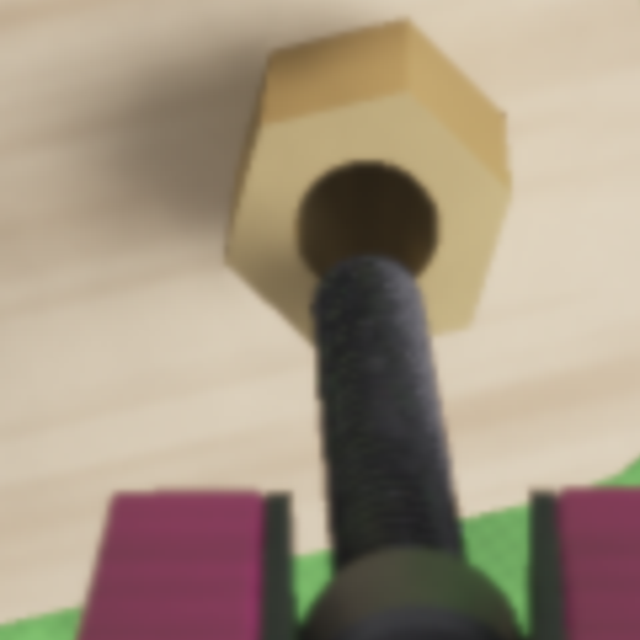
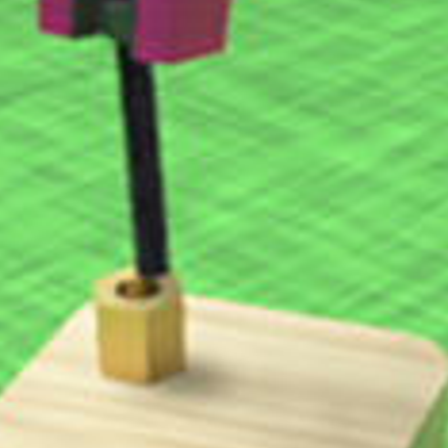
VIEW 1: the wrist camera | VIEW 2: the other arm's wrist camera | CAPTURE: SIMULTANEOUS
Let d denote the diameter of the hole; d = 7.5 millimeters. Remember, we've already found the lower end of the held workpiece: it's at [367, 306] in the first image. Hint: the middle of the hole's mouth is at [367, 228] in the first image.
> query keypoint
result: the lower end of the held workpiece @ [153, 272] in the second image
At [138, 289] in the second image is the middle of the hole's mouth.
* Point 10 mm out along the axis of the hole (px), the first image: [365, 301]
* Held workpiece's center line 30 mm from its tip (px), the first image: [399, 567]
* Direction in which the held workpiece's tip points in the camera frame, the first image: [-0.05, -0.37, 0.93]
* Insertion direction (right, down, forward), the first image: [0.00, -0.37, 0.93]
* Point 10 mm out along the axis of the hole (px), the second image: [135, 229]
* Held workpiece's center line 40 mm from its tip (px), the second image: [131, 15]
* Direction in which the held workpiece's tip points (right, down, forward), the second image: [0.05, 0.82, 0.58]
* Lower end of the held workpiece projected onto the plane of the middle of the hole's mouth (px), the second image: [153, 279]
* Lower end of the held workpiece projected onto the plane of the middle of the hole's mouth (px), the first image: [367, 298]

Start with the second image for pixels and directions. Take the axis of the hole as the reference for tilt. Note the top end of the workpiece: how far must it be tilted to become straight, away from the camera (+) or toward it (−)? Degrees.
-2°

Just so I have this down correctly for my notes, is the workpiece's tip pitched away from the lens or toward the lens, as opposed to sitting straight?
Toward

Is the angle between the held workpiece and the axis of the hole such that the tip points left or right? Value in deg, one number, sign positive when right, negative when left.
2

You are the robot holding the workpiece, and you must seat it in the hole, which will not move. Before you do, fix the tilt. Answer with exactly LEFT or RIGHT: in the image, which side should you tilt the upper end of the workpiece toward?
RIGHT

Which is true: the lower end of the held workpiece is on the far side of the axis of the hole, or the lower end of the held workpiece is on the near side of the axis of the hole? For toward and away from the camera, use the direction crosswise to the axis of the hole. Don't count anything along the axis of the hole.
Far side

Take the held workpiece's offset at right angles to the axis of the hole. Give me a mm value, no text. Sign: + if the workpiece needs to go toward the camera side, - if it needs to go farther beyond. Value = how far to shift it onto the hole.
3.0

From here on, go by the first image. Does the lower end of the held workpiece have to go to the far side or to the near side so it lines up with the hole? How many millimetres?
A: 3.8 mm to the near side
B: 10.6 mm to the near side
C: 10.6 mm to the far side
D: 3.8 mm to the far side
A

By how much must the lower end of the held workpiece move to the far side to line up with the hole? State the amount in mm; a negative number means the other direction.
-3.8
